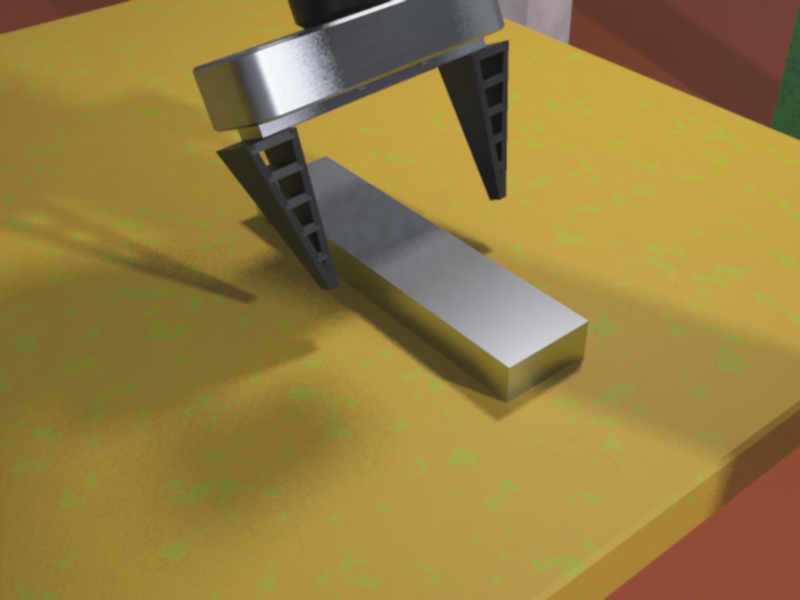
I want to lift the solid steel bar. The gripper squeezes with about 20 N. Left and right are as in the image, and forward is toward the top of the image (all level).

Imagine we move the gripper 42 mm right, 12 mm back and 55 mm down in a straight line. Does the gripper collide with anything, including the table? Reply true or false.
true
